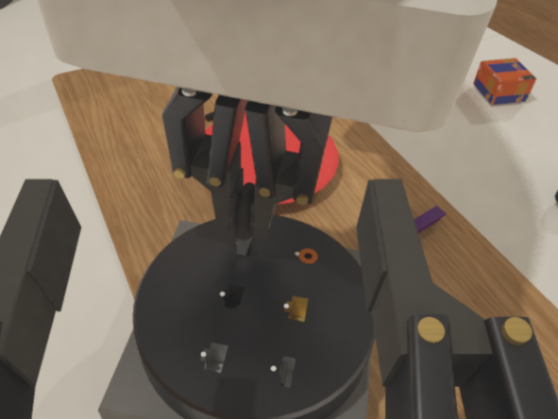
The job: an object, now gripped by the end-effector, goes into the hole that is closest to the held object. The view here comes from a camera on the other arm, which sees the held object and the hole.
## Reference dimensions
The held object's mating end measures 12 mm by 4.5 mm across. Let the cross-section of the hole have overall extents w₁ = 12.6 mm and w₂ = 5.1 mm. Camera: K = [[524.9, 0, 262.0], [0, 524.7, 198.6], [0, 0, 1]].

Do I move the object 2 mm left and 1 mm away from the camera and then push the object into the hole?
Not yet. That move goes the wrong way. Swing the object's tail end 3.2° left and 3.1° toward the camera, pivoting on its lower end. Move the object 2 mm right and 1 mm away from the camera. Then push it straight in.
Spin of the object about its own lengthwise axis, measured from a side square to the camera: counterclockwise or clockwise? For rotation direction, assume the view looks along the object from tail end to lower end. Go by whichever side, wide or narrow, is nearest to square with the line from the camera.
Clockwise
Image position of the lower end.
(244, 246)
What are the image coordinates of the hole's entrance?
(248, 245)
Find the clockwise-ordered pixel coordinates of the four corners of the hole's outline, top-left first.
(246, 235), (256, 237), (251, 256), (240, 254)
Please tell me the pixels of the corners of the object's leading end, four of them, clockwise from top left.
(242, 236), (251, 238), (245, 256), (236, 254)
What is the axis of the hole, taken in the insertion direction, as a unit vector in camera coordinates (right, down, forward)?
[-0.02, 0.70, 0.71]
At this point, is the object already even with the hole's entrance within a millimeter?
Yes
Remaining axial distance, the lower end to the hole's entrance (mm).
1 mm
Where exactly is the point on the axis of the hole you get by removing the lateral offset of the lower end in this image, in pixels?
(248, 244)
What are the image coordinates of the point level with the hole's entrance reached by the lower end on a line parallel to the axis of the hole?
(244, 247)
